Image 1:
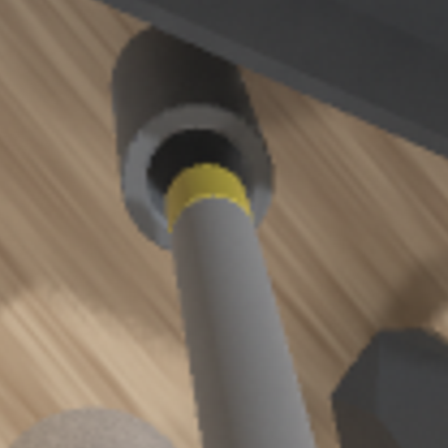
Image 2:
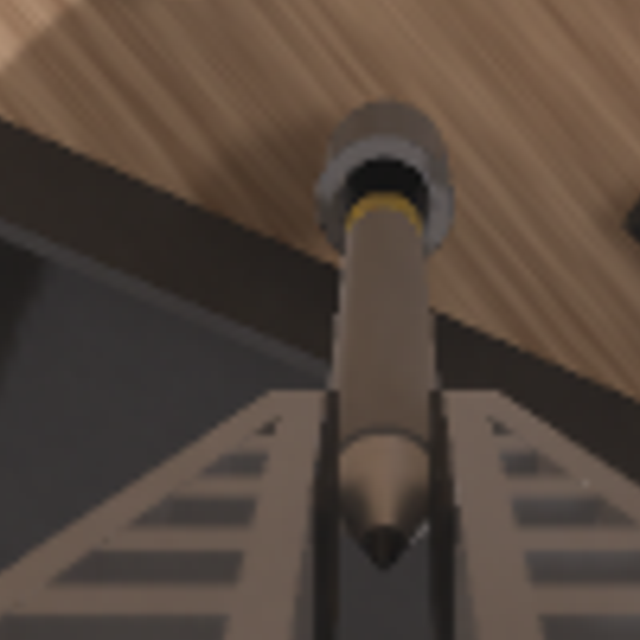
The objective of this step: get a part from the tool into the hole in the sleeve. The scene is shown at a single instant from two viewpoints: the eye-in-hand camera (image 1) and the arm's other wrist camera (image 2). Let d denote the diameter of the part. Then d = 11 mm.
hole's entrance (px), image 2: (385, 204)
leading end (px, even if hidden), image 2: (383, 228)
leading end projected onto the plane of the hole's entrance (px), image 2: (384, 213)
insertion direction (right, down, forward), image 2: [0.01, -0.19, 0.98]
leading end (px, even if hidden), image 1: (205, 202)
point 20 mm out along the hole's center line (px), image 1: (211, 240)
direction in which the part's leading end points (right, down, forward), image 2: [0.00, -0.19, 0.98]
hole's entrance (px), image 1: (197, 181)
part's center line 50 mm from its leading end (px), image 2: (383, 316)
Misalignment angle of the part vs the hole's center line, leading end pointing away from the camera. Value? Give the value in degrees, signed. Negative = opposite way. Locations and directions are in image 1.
0
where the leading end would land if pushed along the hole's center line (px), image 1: (198, 170)
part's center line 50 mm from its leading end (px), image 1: (246, 391)
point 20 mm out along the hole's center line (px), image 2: (384, 231)
